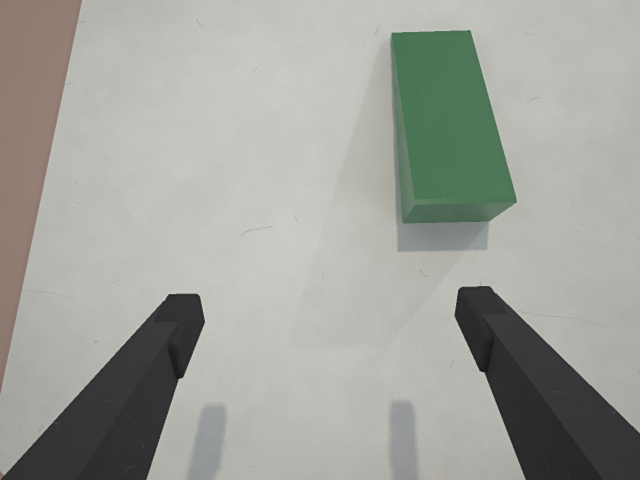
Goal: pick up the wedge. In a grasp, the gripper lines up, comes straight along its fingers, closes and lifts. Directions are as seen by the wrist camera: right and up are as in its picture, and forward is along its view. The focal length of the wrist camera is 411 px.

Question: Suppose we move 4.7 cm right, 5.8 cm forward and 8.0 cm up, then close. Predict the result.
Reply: The fingers miss it, and close on air.
